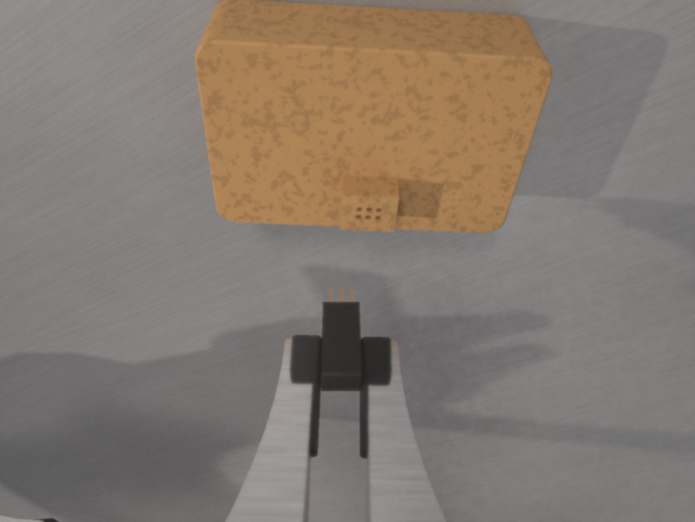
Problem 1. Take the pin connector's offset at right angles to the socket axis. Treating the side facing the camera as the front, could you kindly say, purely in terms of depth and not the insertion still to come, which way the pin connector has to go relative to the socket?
Toward the front
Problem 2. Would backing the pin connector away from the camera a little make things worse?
Yes
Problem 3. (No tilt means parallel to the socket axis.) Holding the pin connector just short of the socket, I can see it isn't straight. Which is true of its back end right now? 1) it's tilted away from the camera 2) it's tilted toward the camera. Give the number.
2
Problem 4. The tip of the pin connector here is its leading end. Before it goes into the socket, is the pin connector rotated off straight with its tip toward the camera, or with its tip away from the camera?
It's rotated with its tip away from the camera.
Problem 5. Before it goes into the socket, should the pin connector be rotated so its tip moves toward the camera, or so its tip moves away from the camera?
It should be rotated so its tip moves toward the camera.
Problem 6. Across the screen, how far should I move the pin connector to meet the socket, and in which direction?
7.3 mm to the right
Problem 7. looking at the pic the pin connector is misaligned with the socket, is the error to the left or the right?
to the left
